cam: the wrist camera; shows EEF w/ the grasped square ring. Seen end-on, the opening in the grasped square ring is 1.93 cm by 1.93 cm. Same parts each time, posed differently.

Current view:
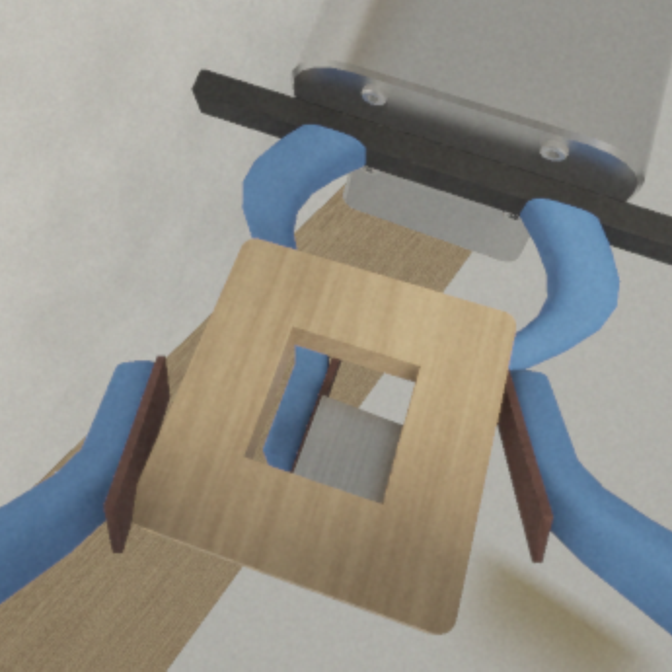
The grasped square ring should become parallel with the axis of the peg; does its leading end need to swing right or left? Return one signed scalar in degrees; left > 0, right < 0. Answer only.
2
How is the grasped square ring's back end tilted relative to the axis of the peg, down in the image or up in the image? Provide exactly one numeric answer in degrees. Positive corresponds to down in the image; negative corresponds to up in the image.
-1
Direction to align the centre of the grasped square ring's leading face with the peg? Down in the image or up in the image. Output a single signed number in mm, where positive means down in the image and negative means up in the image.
3
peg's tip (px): (350, 455)
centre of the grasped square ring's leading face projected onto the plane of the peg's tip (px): (332, 438)
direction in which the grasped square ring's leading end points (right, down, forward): [-0.01, 0.51, 0.86]
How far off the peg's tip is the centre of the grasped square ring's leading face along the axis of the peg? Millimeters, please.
Can't tell exactly when looking along the axis: about 6 to 19 mm. A side view would help.

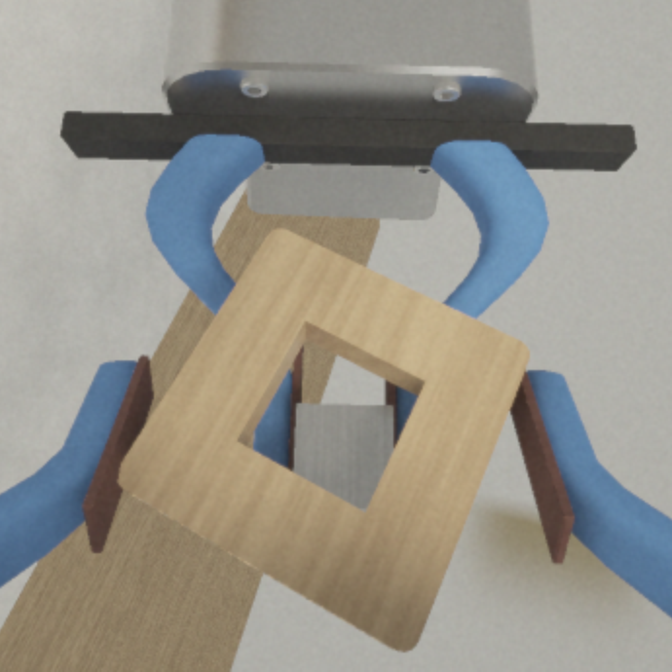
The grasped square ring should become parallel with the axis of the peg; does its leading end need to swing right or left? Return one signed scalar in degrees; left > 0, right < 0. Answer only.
-1
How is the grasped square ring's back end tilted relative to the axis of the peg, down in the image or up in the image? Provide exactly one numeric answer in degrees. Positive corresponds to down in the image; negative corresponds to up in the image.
1
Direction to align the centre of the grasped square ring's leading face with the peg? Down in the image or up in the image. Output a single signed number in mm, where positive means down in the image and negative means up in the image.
4
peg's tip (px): (344, 454)
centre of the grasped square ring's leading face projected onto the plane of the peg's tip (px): (332, 429)
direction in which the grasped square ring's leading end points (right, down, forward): [-0.03, 0.50, 0.86]
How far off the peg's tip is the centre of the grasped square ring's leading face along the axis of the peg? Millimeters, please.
Can't tell exactly when looking along the axis: about 0 to 12 mm. A side view would help.

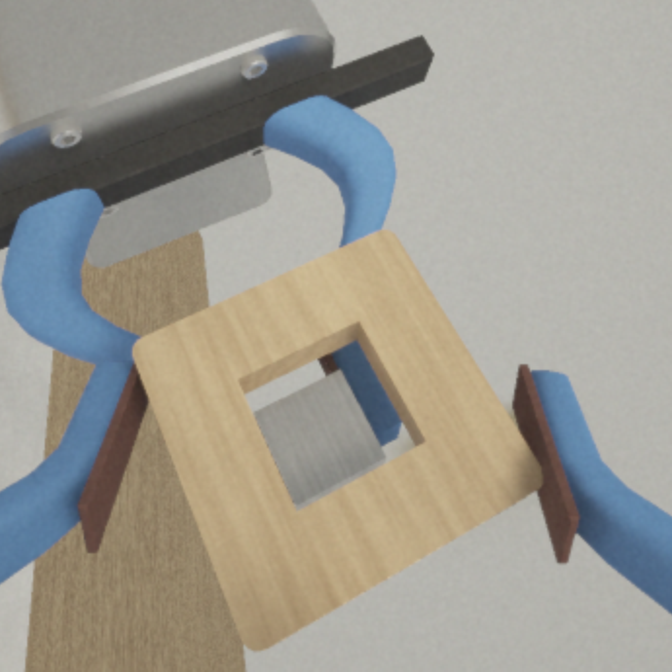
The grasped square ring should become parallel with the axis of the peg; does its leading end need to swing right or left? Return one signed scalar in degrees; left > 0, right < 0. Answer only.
0
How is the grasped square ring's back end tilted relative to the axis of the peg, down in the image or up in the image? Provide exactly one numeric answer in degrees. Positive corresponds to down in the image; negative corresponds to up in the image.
0
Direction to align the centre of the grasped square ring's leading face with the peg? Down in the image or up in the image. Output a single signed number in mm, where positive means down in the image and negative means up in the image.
1
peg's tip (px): (318, 434)
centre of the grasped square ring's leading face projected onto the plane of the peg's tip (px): (329, 427)
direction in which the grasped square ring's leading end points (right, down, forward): [-0.01, 0.51, 0.86]
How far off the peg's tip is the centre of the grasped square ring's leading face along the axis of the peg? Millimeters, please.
Can't tell exactly when looking along the axis: about 0 to 11 mm. A side view would help.

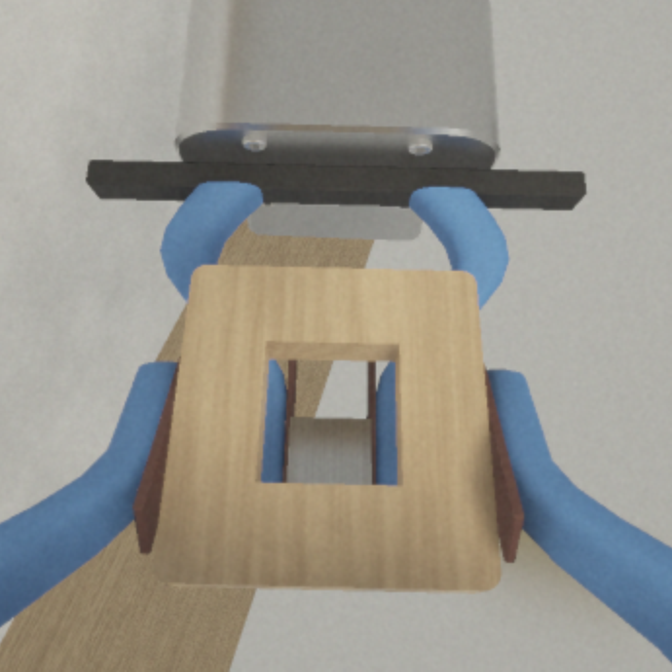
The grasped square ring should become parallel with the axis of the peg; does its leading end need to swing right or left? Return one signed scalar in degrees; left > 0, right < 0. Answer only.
0
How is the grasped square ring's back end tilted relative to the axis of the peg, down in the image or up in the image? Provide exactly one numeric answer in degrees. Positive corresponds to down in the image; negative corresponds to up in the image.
0
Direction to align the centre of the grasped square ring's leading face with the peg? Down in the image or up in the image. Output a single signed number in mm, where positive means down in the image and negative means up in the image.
0
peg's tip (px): (329, 459)
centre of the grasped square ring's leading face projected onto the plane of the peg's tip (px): (329, 459)
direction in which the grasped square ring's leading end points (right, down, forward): [-0.01, 0.51, 0.86]
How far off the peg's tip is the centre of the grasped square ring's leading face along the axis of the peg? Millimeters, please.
Can't tell exactly when looking along the axis: about 22 to 36 mm. A side view would help.

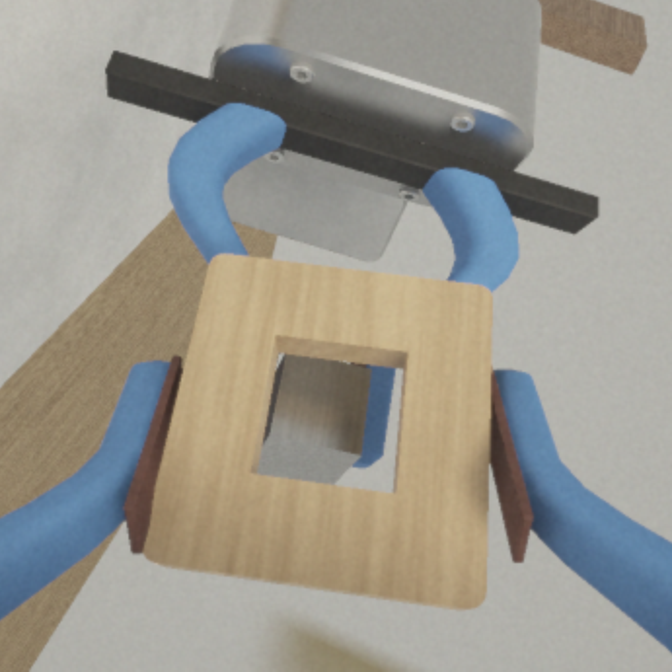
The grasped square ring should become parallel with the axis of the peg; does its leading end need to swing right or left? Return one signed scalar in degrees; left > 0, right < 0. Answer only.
15
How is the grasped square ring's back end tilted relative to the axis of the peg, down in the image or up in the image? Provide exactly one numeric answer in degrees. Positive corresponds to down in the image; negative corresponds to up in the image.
6
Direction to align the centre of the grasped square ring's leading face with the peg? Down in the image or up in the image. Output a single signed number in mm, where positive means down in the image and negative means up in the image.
-7
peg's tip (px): (323, 400)
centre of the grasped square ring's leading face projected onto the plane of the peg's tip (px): (318, 441)
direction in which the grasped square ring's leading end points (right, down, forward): [-0.01, 0.51, 0.86]
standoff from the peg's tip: 8 mm

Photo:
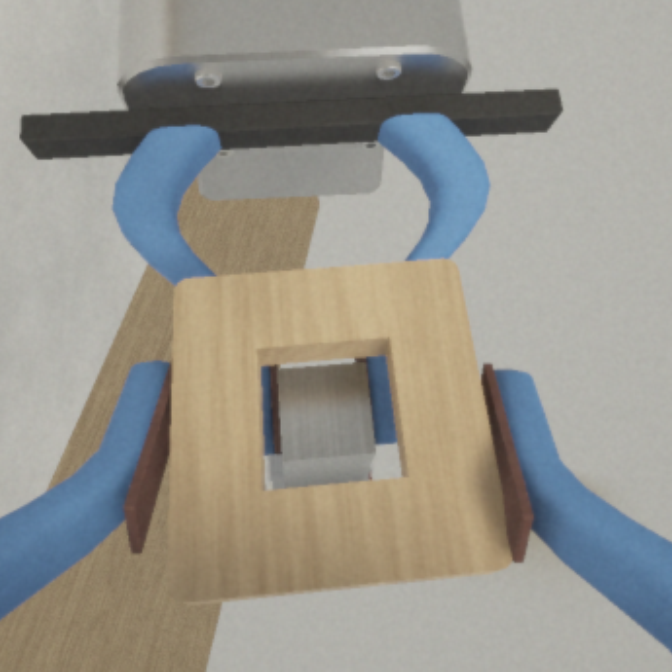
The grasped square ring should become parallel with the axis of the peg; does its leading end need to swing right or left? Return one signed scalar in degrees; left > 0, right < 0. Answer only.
2
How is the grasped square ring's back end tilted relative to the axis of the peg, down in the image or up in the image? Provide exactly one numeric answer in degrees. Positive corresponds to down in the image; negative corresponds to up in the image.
-1
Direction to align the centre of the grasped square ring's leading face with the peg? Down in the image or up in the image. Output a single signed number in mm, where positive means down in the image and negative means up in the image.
-5
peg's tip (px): (325, 409)
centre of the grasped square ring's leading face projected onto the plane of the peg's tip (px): (326, 438)
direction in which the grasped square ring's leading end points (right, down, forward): [-0.01, 0.51, 0.86]
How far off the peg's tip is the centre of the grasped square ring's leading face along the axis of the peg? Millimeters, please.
Can't tell exactly when looking along the axis: about 6 to 20 mm. A side view would help.

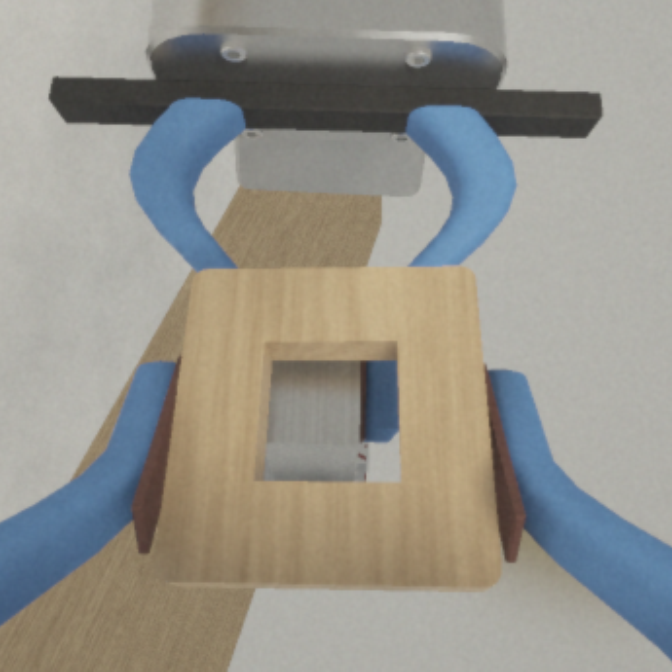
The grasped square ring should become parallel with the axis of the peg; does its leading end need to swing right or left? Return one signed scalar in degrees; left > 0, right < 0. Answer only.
5
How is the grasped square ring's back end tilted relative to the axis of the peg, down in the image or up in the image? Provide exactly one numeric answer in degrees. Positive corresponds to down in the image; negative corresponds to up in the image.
-2
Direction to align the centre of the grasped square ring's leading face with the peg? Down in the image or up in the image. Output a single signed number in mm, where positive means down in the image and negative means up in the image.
-6
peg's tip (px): (312, 395)
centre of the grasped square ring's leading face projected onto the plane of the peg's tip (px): (332, 431)
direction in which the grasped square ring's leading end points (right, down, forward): [0.07, 0.53, 0.85]
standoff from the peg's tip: 5 mm
